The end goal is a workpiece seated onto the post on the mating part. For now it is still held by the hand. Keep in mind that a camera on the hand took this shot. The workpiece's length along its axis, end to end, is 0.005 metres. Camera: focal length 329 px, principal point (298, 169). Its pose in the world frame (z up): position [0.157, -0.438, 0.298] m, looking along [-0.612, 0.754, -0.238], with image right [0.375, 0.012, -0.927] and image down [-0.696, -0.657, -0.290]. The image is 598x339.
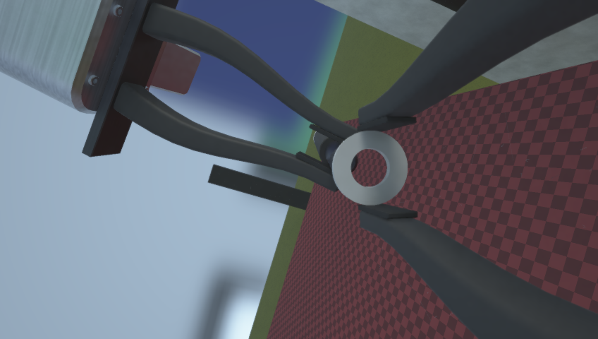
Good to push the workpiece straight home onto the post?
No. Tilt the workpiece's tail end 9.9° down in the image, pivoting on its leading end. Shift the workpiece 0.0090 m left. Then slide it straight on.

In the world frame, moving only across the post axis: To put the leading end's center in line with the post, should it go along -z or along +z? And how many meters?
+z, 0.0086 m

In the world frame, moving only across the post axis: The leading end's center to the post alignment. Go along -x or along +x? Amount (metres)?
-x, 0.0027 m

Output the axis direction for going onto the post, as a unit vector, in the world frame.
[-0.48, 0.86, -0.20]

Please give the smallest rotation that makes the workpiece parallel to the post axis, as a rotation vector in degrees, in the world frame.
[3, 0, -9]

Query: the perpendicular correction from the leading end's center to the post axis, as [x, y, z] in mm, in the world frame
[-2.7, 0.4, 8.6]

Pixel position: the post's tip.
(343, 161)

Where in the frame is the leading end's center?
(368, 167)

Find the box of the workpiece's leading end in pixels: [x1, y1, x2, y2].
[332, 131, 404, 204]

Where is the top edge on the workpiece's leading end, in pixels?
(368, 131)

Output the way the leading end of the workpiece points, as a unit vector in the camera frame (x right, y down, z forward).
[0.00, 0.00, 1.00]

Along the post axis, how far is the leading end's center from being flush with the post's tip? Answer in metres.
Unclear when looking along the axis: roughly 0.0040 to 0.0210 m. A look from the side would help.

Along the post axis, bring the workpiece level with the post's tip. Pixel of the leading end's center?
(363, 163)

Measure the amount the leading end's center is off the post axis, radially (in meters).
0.0091 m

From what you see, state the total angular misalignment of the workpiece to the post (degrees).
9.9°
